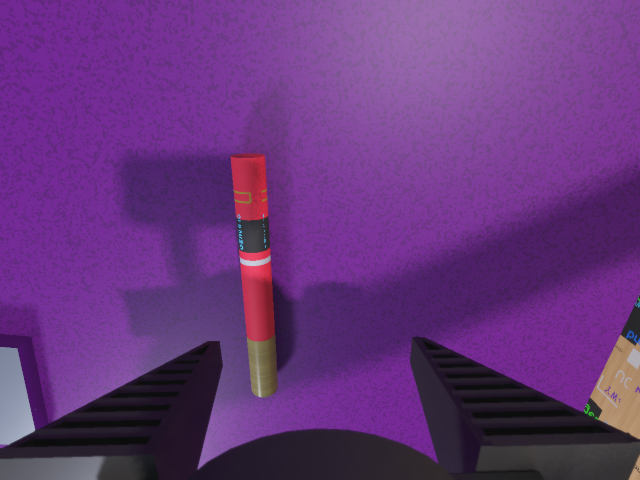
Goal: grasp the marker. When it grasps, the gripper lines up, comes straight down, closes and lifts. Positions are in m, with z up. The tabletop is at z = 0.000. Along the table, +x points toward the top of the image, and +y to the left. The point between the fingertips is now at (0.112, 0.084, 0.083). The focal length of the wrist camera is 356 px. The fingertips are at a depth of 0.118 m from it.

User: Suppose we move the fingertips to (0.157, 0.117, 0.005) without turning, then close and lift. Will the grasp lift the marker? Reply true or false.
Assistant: true

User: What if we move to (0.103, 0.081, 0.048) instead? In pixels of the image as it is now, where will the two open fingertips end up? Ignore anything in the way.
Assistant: (248, 317) and (393, 314)

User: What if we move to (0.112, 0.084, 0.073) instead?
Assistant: (228, 334) and (403, 330)
